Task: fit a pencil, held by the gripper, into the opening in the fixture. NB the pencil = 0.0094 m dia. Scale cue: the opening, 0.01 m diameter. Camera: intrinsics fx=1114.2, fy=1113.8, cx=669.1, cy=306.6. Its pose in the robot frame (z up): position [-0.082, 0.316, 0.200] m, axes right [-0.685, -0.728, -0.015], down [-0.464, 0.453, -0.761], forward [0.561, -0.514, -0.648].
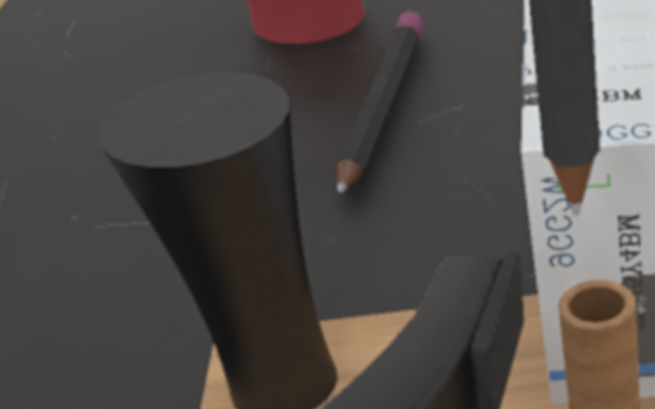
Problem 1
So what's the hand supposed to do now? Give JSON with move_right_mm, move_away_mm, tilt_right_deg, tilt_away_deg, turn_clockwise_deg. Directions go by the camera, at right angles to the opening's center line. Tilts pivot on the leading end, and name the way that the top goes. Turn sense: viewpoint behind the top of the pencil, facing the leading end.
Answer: {"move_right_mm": 2.3, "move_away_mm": -1.0, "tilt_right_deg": -1, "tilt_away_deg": -1, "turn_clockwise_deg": 0}

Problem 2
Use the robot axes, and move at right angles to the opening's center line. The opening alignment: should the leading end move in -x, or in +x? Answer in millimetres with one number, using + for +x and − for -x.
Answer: -2.2

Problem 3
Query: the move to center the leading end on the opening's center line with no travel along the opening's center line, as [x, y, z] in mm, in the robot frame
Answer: [-2.2, -1.3, 0.0]

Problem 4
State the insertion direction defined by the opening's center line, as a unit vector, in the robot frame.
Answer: [0.00, 0.00, -1.00]

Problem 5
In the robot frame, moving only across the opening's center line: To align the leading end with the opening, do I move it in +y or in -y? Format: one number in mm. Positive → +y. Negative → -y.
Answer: -1.3
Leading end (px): [576, 214]
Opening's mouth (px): [596, 302]
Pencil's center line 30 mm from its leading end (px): [564, 52]
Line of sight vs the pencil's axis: 55.2°
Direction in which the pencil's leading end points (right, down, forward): [0.01, 0.77, 0.64]
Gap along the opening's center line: 19.0 mm
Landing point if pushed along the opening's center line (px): [583, 300]
